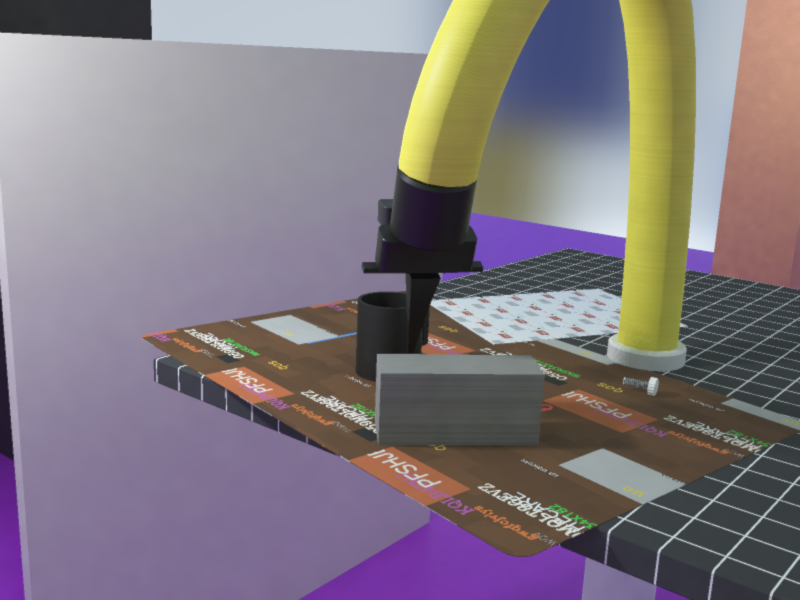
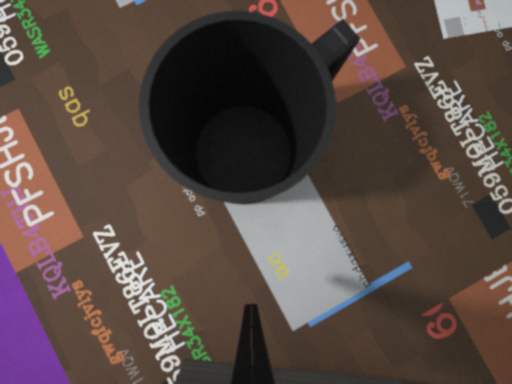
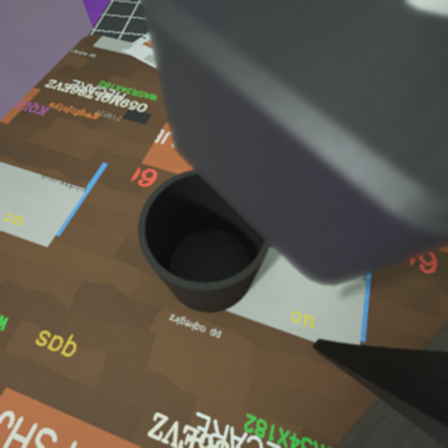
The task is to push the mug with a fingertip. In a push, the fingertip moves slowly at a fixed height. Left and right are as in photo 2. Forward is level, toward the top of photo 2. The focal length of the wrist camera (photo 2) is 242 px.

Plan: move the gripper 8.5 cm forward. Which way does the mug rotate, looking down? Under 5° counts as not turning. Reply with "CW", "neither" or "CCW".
neither
